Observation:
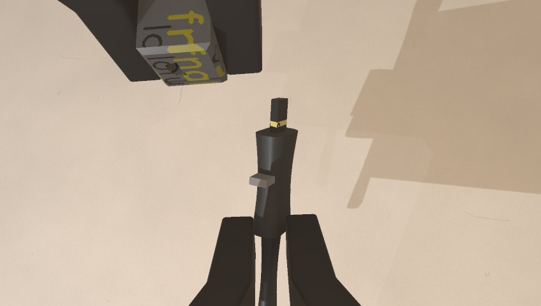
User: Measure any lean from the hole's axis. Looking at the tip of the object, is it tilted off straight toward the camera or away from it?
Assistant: Toward
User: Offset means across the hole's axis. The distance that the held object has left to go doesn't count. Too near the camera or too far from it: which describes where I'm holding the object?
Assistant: Too far from it.
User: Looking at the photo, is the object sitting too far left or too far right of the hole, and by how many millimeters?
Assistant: Too far right, 26.0 mm
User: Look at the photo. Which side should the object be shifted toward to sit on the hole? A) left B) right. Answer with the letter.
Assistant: A
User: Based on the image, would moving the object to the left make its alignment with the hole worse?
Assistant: No
